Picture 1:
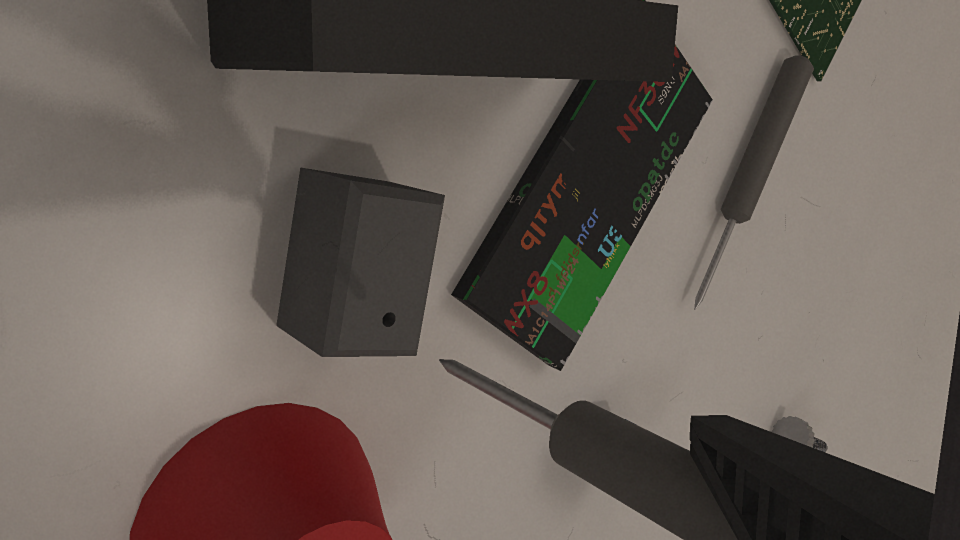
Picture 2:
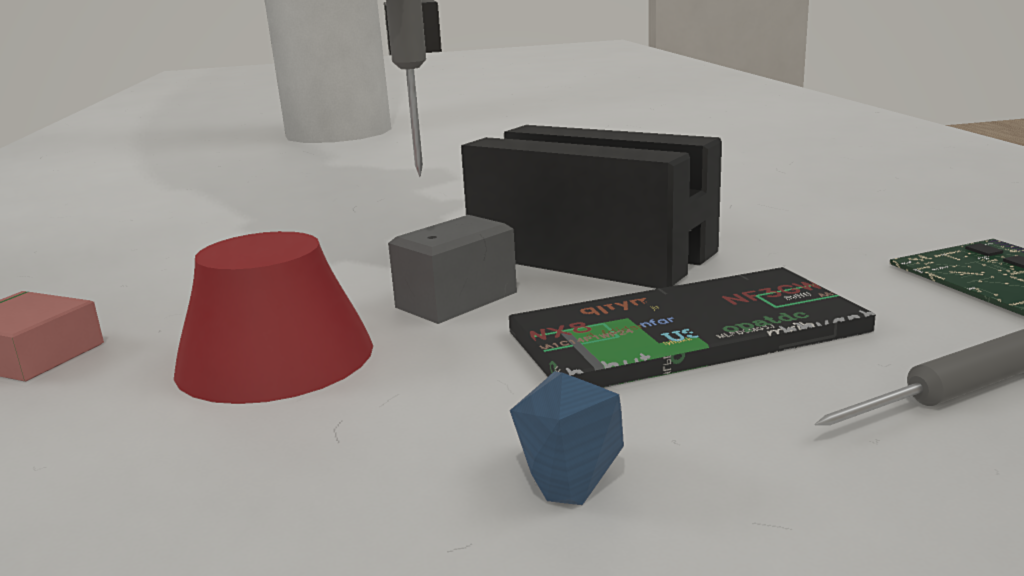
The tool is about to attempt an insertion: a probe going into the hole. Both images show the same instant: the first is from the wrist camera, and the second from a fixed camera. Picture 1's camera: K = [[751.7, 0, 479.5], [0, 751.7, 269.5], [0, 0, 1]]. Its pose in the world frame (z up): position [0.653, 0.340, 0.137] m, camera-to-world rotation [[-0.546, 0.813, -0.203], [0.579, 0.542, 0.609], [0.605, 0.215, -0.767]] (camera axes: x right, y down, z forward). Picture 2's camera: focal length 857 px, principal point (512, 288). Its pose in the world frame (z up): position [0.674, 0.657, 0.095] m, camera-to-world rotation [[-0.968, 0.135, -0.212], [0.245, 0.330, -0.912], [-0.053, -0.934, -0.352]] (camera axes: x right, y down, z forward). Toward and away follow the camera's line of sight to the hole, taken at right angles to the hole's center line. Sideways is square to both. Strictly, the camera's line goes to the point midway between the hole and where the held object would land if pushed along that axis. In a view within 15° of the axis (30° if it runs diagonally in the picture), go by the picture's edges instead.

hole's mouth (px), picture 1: (389, 319)
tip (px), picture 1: (439, 360)
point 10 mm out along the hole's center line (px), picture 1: (418, 334)
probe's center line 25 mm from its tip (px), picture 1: (539, 414)
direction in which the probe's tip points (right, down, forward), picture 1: [-0.61, -0.21, 0.77]
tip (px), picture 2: (419, 177)
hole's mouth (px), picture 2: (432, 237)
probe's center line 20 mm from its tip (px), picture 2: (413, 105)
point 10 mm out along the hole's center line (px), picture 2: (429, 204)
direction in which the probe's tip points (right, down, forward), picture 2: [0.05, 0.93, 0.35]
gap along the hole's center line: 18.2 mm
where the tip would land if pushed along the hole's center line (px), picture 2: (425, 238)
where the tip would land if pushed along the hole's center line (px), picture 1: (384, 329)
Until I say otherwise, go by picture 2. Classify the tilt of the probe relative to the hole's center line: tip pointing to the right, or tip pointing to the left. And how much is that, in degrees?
0°
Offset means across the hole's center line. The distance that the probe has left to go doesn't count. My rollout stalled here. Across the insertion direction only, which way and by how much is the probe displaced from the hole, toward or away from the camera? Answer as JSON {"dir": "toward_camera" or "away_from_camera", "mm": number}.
{"dir": "toward_camera", "mm": 0.7}
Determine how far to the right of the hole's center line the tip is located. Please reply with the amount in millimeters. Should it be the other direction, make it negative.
-1.9
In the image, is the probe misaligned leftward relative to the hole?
Yes
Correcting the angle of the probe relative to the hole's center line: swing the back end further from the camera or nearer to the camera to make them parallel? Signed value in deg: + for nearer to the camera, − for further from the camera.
0
